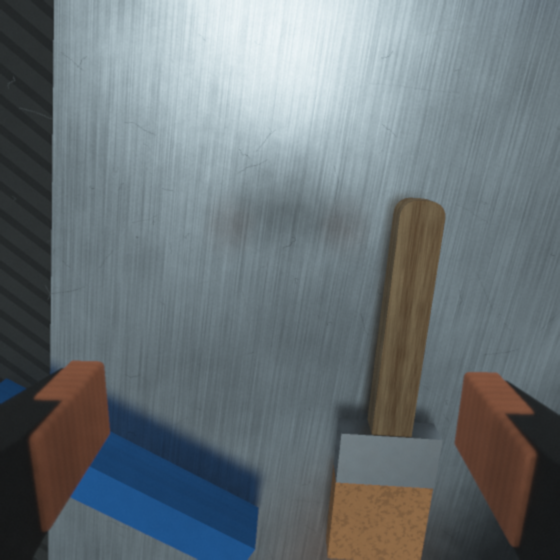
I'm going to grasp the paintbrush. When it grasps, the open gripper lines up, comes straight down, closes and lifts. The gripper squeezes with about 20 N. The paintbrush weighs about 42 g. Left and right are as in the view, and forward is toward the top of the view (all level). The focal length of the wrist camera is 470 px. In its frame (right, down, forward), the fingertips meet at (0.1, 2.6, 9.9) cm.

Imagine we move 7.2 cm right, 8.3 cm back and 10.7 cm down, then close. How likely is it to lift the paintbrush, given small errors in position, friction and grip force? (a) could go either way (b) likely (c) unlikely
c
